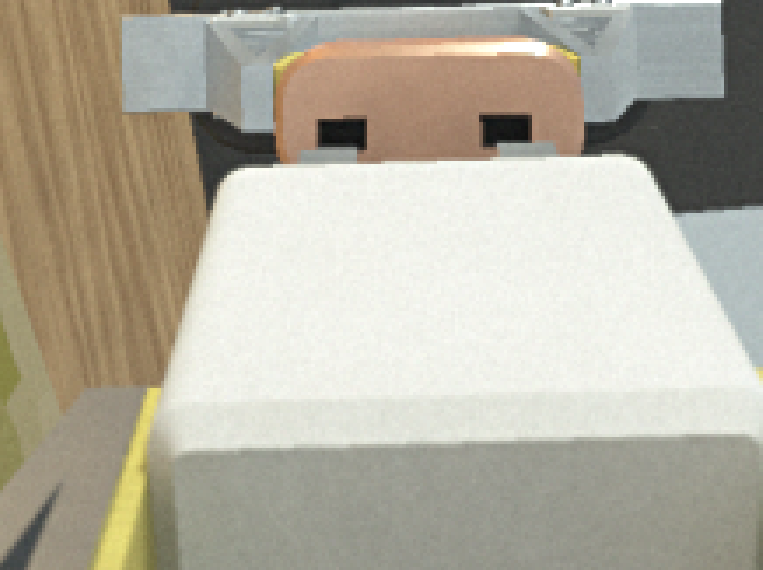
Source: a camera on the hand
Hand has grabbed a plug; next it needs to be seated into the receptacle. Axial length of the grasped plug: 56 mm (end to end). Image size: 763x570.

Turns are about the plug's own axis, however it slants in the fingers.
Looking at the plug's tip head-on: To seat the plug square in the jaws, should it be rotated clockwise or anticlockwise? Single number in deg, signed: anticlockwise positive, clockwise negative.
0
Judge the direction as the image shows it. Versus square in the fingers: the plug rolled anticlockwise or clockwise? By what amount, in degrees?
0°
